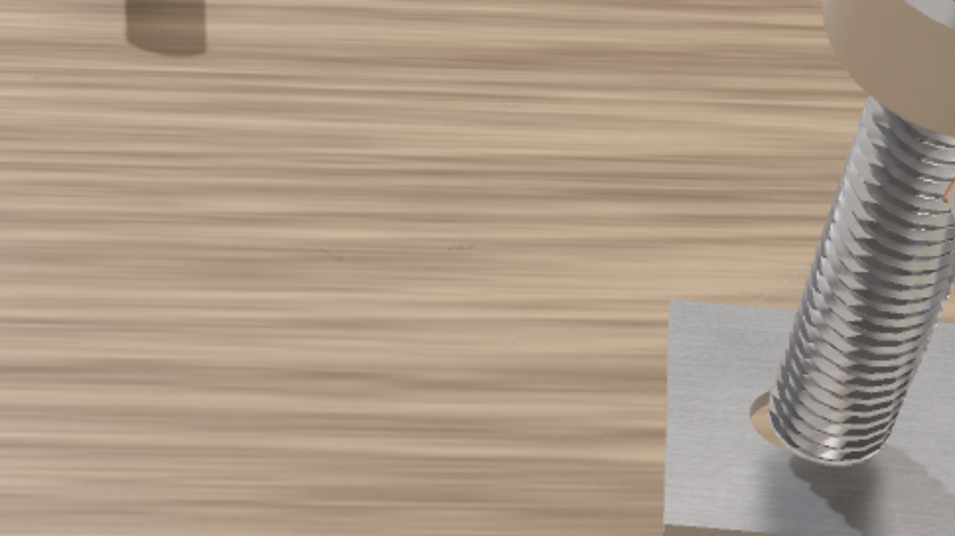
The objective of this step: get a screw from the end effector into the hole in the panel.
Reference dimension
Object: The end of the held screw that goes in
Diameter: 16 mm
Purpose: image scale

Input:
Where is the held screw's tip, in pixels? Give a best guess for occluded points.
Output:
(828, 417)
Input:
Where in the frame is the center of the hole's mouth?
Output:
(815, 420)
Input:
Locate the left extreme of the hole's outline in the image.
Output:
(749, 410)
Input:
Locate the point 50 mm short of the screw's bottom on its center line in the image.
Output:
(930, 144)
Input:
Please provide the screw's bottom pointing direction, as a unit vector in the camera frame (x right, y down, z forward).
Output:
[-0.11, 0.54, 0.83]
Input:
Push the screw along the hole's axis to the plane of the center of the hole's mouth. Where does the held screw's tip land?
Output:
(824, 442)
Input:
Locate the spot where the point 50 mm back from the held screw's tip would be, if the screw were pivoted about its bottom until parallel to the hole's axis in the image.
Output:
(890, 40)
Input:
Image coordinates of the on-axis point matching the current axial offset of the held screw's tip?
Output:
(819, 395)
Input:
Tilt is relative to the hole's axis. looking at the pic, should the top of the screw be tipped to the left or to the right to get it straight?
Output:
left
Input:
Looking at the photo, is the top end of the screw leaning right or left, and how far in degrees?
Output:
Right, 7°
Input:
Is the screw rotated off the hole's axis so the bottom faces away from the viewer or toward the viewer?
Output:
away
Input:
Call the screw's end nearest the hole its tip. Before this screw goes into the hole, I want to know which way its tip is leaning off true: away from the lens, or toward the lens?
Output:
Away from the lens
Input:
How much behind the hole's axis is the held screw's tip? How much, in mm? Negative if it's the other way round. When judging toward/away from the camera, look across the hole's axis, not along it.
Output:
-5
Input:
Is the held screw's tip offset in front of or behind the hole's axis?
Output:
in front
